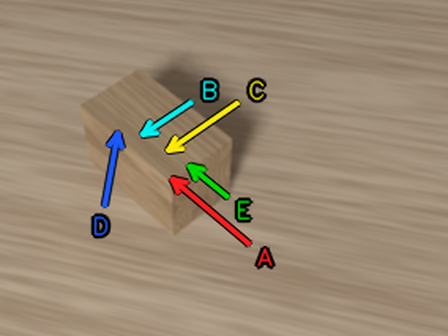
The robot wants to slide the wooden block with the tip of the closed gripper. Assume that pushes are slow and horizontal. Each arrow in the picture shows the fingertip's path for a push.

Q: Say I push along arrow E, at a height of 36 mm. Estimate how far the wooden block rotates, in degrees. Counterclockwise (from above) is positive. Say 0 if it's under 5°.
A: 0
